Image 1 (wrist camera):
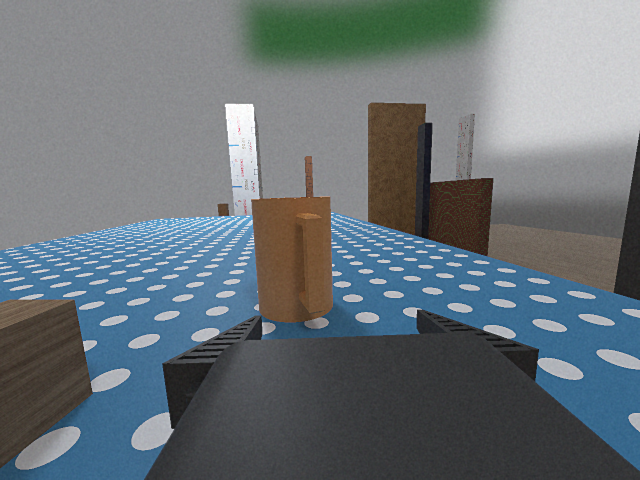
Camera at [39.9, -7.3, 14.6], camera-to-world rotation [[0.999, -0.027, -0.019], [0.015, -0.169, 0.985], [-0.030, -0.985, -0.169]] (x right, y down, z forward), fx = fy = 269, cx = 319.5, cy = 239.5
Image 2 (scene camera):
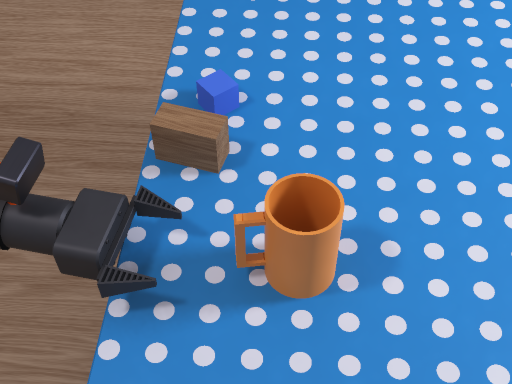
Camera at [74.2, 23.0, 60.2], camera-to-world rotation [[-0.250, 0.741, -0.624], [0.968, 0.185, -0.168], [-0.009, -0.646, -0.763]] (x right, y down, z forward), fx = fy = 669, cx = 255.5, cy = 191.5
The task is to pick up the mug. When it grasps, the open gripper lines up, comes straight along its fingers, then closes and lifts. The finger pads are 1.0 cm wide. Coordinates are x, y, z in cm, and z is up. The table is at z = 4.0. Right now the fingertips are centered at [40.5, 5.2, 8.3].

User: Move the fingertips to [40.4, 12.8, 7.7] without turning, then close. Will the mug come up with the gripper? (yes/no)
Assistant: yes
